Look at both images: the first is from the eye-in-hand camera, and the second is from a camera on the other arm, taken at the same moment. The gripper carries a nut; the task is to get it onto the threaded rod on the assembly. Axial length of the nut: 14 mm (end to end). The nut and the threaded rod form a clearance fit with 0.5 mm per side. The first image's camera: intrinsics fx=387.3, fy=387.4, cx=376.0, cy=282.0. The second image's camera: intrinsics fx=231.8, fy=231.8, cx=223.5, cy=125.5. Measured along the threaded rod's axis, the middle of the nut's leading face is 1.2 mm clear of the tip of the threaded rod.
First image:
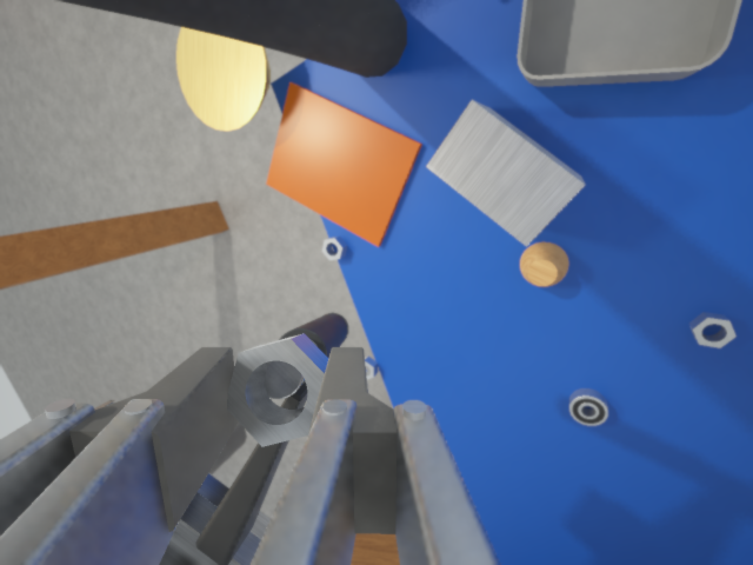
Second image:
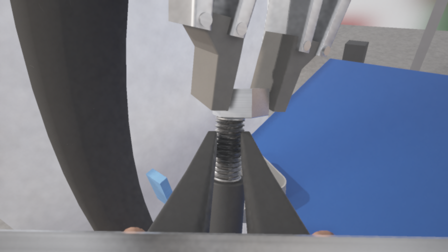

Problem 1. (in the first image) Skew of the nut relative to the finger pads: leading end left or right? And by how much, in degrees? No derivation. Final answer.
right, 4°
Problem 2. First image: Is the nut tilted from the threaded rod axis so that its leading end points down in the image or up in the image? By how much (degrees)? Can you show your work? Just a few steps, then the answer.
Leading end at (291, 381)
10 mm back along its center line: (280, 389)
If it were straight, that would be at (283, 389)
The difference has a component of 0.2 px up in the image
At about 3.67 px/mm, that's 0.2 / 3.67 = 0.1 mm
Its back end leans asin(0.1 / 10) = 1° that way, so its leading end points down in the image
Answer: down, 1°
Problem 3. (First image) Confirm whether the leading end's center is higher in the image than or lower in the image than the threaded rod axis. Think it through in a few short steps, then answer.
Leading end at (291, 381), threaded rod at (277, 374)
Gap along the axis ≈ 1.2 mm
Pushed straight on, it lands at (292, 380)
Its miss has a component of 6.0 px down in the image
Scale that way ≈ 3.32 px/mm
Offset = 6.0 / 3.32 = 1.8 mm
Answer: lower
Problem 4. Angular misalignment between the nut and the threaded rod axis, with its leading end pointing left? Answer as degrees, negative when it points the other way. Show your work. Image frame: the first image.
Leading end at (291, 381)
10 mm back along its center line: (280, 389)
If it were straight, that would be at (283, 389)
The difference has a component of 2.7 px left
At about 3.64 px/mm, that's 2.7 / 3.64 = 0.7 mm
Its back end leans asin(0.7 / 10) = 4° that way, so its leading end points right
Answer: -4
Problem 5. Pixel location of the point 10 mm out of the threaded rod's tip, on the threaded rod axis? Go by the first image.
(267, 382)
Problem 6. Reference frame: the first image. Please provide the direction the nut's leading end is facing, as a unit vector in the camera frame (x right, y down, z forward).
[0.08, 0.03, 1.00]
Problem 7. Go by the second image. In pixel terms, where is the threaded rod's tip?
(230, 116)
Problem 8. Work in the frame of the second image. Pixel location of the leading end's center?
(239, 114)
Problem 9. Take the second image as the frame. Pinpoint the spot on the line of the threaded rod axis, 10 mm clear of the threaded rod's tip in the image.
(231, 97)
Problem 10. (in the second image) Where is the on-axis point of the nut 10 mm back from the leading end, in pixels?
(240, 95)
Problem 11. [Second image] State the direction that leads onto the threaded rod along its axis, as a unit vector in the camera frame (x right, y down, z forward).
[-0.06, 0.99, 0.13]
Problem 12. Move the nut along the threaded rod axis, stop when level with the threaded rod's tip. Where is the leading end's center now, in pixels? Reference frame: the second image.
(239, 117)
